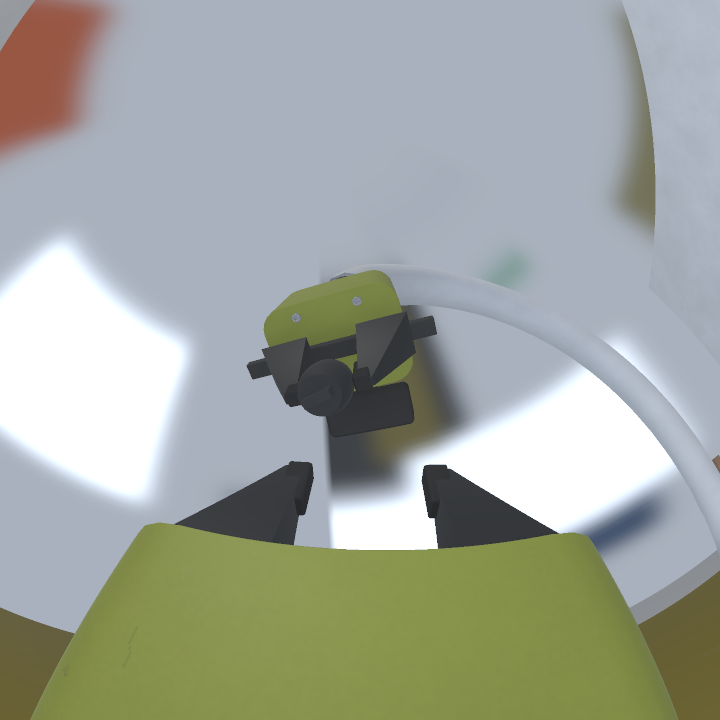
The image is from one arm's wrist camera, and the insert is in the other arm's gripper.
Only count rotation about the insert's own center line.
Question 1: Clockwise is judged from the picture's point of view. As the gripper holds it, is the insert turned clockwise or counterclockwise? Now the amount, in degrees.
12° counterclockwise
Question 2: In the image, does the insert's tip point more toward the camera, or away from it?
toward
